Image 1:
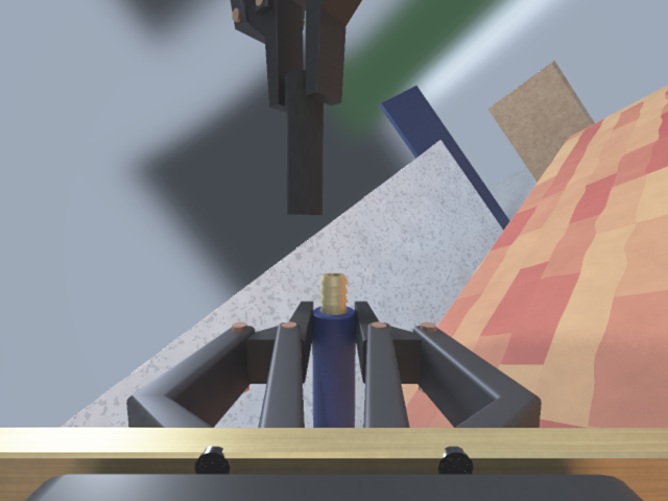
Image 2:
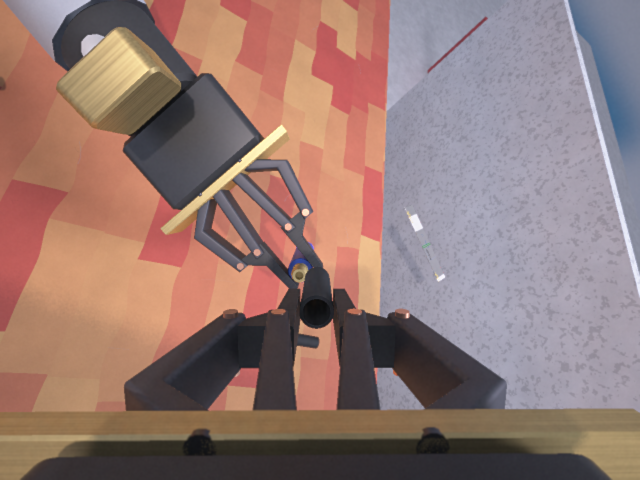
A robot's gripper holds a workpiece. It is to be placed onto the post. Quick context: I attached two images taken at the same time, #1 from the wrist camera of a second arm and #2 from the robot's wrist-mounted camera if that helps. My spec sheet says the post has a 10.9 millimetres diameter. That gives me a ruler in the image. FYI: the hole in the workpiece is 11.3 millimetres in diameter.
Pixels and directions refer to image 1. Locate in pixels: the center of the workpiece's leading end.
[304, 214]

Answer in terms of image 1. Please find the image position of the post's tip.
[334, 274]

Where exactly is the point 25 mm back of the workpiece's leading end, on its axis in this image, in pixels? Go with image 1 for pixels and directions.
[304, 148]

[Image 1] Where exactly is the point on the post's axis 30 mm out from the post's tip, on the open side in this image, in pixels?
[334, 196]

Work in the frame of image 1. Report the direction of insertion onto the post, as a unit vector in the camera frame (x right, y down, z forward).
[0.00, 0.99, 0.12]

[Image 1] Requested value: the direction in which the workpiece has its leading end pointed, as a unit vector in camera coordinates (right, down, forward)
[-0.01, 0.99, 0.12]

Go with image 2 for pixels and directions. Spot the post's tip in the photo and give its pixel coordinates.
[299, 275]

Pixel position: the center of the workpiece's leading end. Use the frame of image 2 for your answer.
[317, 278]

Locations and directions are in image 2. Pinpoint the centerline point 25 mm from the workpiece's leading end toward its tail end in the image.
[317, 292]

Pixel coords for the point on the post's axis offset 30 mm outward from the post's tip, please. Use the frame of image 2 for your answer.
[296, 289]

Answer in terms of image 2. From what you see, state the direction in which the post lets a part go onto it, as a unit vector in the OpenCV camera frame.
[-0.01, -0.13, 0.99]

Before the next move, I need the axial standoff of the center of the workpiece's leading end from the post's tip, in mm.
23

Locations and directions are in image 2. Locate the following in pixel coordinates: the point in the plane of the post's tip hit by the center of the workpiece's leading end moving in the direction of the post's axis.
[317, 269]

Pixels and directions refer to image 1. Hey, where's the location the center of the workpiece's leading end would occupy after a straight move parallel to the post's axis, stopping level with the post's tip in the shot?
[305, 272]

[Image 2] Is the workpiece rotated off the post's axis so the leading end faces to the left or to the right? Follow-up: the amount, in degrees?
0 degrees

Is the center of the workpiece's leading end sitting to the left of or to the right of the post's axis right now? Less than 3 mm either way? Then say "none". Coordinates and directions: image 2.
Right

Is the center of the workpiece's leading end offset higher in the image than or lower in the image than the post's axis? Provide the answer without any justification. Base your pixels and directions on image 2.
Higher

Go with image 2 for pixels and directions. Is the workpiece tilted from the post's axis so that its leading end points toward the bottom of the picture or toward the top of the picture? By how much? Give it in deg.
1 degree up

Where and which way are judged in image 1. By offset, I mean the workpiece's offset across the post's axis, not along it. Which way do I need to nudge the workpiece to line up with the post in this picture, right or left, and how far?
Right, 11 mm

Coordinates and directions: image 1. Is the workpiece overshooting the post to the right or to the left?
left
